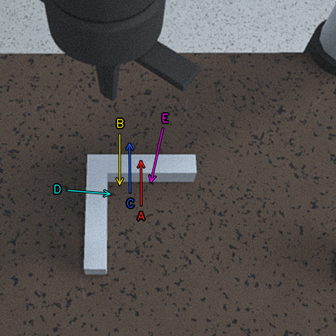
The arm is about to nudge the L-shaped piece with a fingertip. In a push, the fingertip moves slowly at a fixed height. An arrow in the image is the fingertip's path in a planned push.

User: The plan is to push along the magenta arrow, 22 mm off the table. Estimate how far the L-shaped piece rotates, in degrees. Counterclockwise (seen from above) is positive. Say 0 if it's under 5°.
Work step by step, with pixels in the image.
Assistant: The push goes from (162, 128) to (151, 181).
In the image, it goes mostly down.
The center of mass is at (120, 192).
The push's line passes right of the center of mass.
Pushing down, right of the center of mass, turns it clockwise.
Answer: -17
